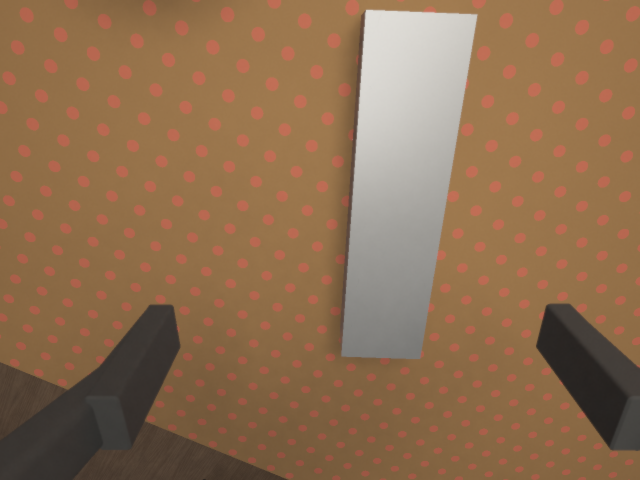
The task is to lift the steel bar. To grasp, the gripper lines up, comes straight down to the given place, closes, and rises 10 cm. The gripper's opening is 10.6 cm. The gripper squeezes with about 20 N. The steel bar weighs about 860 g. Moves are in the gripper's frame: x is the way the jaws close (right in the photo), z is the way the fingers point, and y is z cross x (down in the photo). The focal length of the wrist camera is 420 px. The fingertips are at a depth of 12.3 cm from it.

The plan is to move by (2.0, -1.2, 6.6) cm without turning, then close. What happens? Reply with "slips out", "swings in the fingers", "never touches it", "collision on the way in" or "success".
success

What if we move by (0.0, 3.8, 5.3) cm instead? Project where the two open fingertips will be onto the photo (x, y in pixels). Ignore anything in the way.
(227, 326) and (466, 326)

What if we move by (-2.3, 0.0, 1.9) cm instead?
(128, 292) and (444, 291)

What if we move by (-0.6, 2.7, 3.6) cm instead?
(202, 328) and (468, 328)

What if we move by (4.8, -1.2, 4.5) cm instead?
(337, 229) and (617, 228)
